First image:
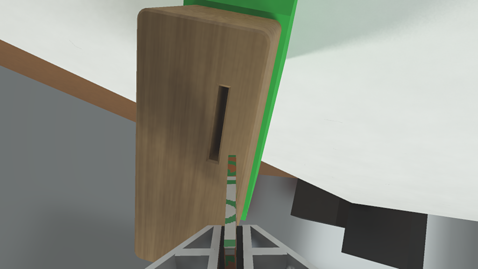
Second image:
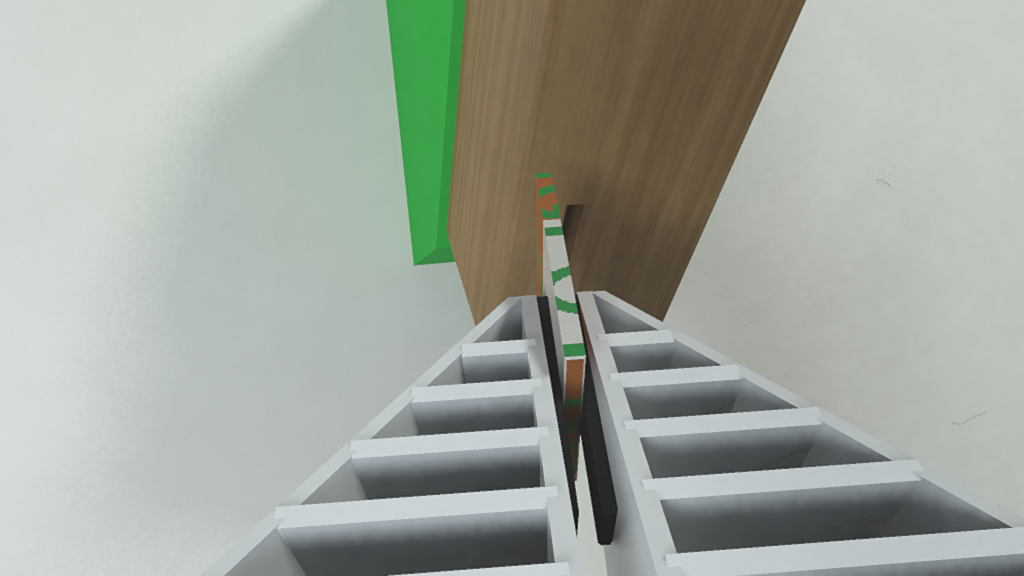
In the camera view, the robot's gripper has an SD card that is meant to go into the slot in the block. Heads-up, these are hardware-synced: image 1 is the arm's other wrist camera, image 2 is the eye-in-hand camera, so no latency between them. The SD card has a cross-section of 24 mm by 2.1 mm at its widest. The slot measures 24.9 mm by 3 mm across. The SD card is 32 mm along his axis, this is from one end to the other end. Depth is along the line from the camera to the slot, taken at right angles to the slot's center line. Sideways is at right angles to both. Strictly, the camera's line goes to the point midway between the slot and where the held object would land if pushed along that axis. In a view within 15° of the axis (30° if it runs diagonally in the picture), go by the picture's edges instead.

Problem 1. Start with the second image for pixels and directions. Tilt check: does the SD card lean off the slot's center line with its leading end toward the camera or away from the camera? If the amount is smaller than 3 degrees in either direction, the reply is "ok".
away

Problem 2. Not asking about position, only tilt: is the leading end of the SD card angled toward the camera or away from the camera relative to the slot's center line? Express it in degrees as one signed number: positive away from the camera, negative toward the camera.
7

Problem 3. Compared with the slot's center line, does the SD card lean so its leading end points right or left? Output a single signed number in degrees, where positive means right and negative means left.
10

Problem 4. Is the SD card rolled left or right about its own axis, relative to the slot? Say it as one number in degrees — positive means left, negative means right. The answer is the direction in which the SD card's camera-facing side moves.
10

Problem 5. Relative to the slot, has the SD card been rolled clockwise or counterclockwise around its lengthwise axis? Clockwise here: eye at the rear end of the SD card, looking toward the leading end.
counterclockwise

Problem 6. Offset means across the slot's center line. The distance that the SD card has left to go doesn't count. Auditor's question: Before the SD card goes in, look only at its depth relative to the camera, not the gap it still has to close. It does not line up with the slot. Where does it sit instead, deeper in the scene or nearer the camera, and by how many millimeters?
Nearer the camera, 16.9 mm

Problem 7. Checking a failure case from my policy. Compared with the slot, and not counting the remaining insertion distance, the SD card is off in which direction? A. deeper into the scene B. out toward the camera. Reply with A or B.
B
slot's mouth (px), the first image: (217, 126)
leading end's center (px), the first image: (232, 190)
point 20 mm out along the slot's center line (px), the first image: (196, 157)
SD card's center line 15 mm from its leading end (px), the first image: (232, 227)
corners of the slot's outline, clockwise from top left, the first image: (218, 86), (228, 88), (217, 162), (208, 160)
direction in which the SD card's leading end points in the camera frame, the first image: [-0.01, -0.46, 0.89]
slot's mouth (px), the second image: (562, 263)
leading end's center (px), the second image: (543, 241)
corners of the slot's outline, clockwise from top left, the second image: (568, 207), (586, 206), (557, 311), (542, 312)
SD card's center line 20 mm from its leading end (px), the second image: (559, 345)
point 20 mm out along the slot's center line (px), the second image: (603, 351)
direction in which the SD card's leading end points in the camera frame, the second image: [-0.06, -0.69, 0.72]
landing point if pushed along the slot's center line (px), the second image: (525, 201)
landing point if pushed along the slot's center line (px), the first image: (239, 173)
